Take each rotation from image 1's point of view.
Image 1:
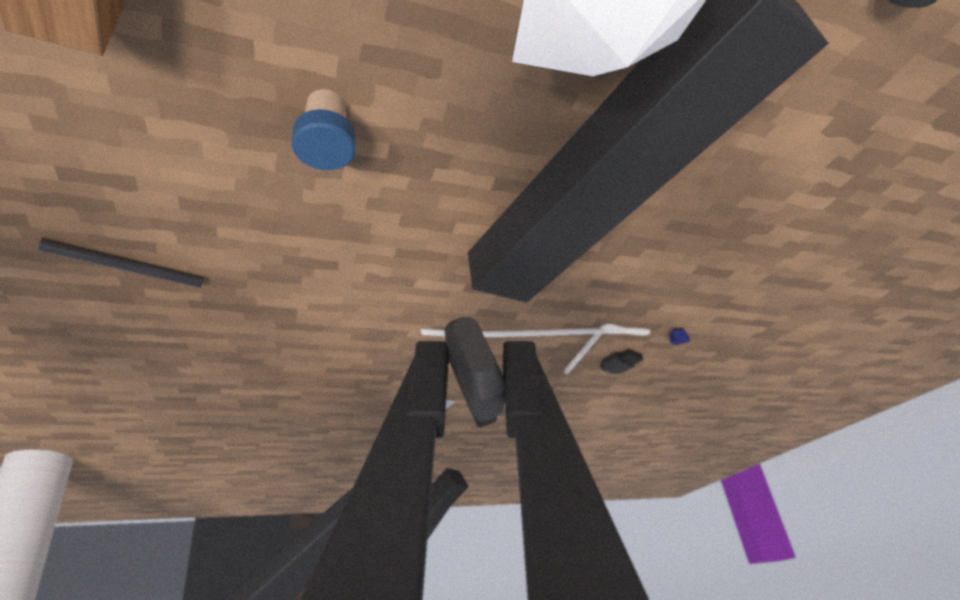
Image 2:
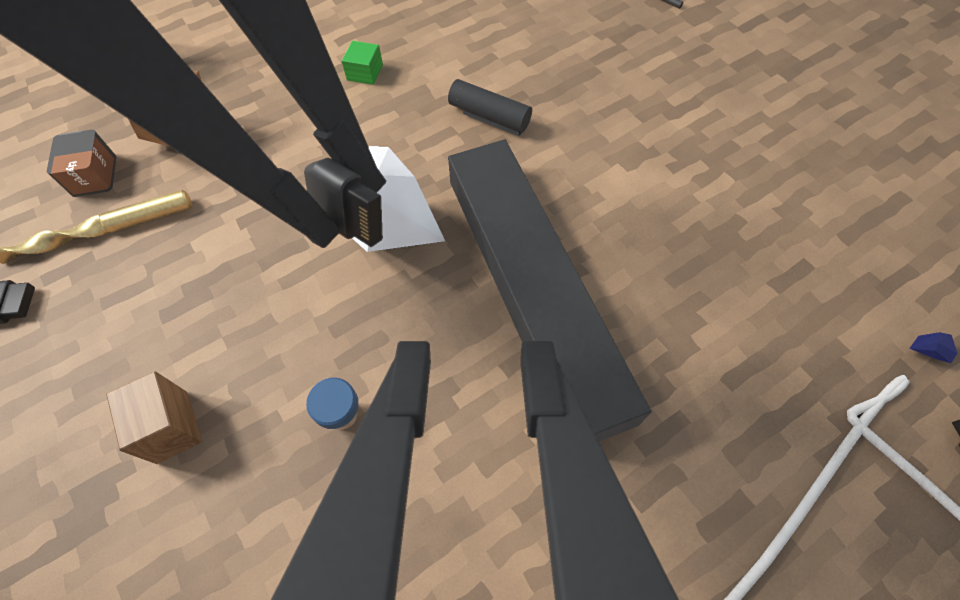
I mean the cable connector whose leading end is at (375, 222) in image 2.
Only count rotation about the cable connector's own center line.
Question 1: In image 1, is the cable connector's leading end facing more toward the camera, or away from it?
Away

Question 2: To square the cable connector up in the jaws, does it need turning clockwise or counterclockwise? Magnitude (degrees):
Clockwise, 22°
